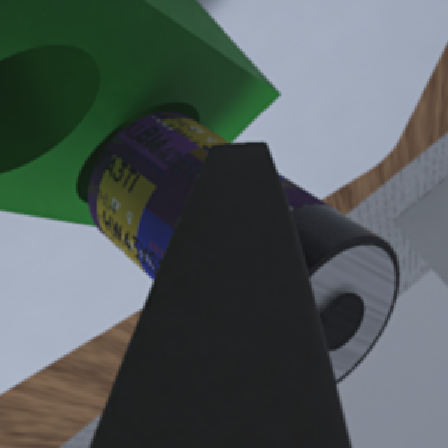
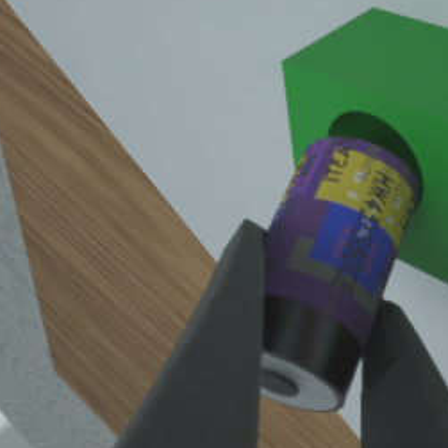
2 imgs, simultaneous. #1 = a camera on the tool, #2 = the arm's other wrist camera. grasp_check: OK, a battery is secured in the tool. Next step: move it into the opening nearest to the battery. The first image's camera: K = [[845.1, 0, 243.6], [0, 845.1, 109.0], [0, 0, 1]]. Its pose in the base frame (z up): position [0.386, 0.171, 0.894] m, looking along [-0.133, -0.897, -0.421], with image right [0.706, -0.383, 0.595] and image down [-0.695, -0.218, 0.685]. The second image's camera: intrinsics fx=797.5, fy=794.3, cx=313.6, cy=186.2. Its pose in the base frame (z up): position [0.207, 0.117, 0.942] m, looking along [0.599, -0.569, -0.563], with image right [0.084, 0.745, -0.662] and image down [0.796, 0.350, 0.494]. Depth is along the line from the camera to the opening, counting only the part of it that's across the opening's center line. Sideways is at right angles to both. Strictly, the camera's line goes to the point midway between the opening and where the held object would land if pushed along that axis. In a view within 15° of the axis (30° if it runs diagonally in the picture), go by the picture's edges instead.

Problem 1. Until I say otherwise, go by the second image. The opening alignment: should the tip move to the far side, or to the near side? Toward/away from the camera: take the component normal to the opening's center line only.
Far side
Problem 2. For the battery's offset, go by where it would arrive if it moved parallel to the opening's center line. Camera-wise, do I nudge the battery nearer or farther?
farther
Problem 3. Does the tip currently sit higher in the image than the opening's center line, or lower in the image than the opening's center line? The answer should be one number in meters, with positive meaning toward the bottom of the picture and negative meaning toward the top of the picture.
0.000
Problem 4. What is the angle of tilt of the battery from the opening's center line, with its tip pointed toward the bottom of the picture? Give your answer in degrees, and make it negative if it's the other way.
-24.9
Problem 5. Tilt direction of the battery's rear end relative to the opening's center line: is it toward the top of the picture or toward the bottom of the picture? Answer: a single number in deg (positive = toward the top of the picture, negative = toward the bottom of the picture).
-24.9
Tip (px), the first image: (151, 178)
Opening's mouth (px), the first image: (139, 155)
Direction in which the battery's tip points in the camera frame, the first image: [-0.62, -0.36, 0.70]
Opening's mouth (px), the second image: (373, 165)
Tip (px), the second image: (360, 175)
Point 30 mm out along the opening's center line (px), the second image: (300, 221)
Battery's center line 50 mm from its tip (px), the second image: (293, 338)
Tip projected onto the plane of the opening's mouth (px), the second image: (375, 163)
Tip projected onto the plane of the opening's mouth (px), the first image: (135, 157)
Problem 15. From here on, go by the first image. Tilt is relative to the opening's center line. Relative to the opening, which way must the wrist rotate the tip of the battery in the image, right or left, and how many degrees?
Right, 10.5 degrees
